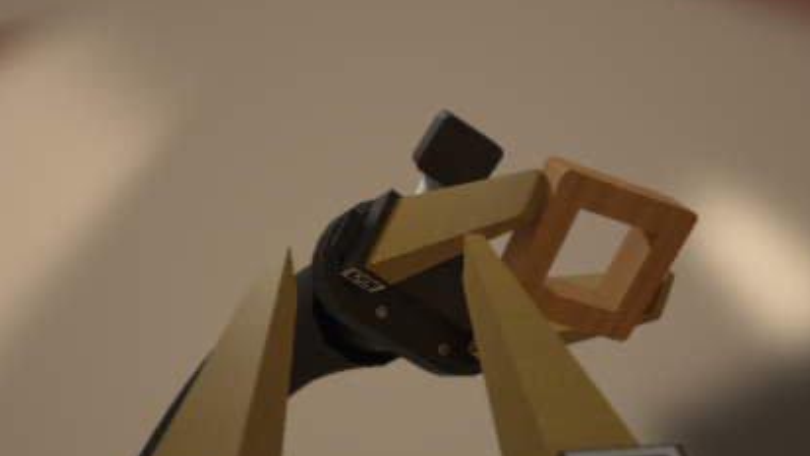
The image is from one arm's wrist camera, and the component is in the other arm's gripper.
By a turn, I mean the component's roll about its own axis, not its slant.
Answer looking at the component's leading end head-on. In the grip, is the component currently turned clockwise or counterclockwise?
Counterclockwise

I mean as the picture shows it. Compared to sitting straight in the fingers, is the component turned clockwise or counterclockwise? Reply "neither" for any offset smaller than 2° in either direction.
Counterclockwise
